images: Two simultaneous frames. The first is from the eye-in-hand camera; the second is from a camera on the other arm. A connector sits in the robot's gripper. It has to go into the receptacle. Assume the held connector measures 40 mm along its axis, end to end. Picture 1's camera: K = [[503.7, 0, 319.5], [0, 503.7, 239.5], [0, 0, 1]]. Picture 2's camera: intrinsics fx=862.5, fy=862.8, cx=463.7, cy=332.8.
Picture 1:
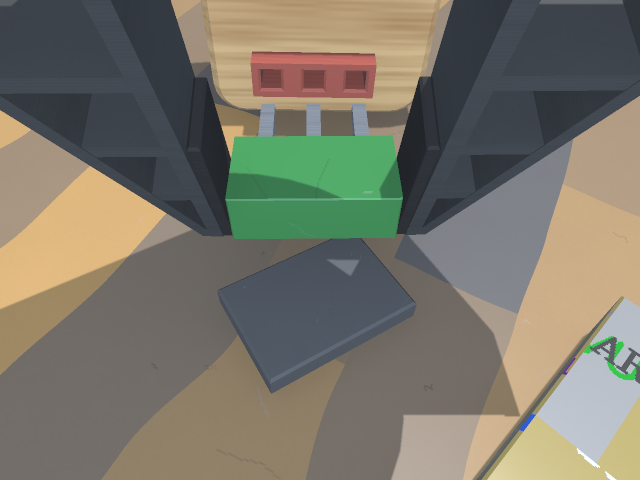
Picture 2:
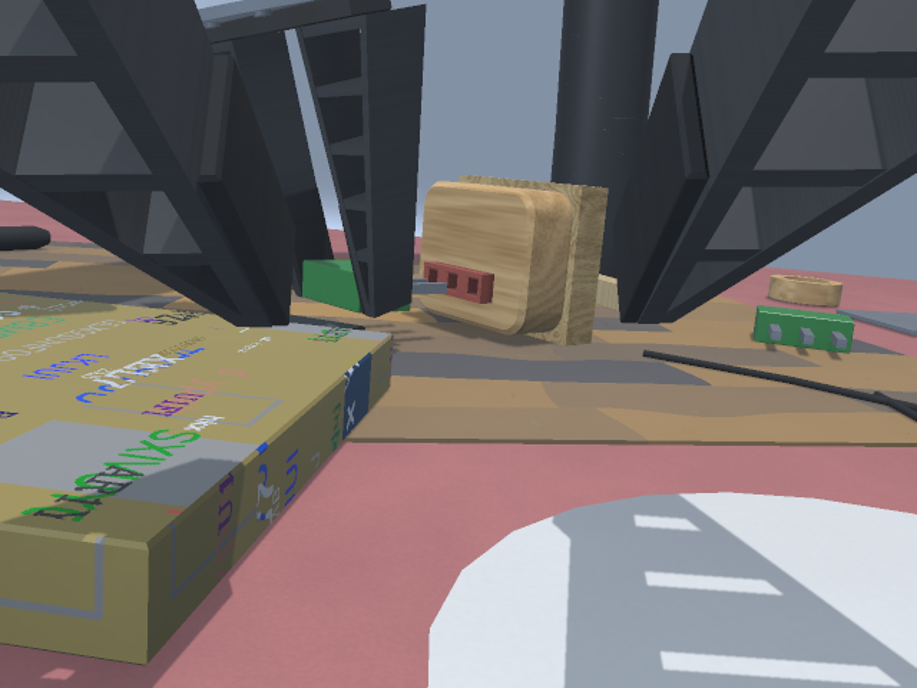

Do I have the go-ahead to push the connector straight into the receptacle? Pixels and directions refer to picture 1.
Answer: Yes. It's lined up and straight, so push it straight in.
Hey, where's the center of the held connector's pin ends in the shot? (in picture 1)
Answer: [313, 109]
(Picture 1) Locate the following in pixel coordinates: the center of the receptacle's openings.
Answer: [313, 81]
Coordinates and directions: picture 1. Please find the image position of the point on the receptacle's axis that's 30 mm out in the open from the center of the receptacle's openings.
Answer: [314, 151]
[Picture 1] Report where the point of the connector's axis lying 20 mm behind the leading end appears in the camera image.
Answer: [314, 159]
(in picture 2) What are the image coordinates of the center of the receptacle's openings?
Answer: [450, 281]
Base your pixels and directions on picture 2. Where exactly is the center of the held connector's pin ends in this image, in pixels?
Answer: [423, 283]
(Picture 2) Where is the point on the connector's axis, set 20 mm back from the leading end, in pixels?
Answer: [378, 284]
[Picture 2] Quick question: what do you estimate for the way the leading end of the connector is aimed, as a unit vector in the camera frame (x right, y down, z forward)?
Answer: [0.77, -0.06, 0.64]
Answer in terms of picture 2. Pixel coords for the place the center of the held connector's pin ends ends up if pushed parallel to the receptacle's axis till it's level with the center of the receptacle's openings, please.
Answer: [450, 282]
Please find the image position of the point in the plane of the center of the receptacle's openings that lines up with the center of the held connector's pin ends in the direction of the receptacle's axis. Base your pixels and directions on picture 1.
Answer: [313, 82]
